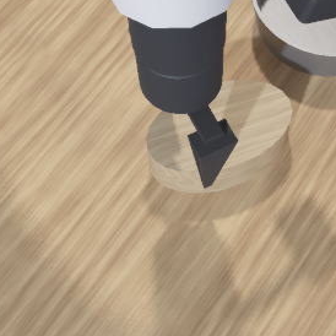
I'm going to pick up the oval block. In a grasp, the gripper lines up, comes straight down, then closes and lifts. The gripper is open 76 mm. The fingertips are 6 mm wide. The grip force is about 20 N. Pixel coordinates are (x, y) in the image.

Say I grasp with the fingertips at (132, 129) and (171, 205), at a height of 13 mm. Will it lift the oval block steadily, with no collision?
No.
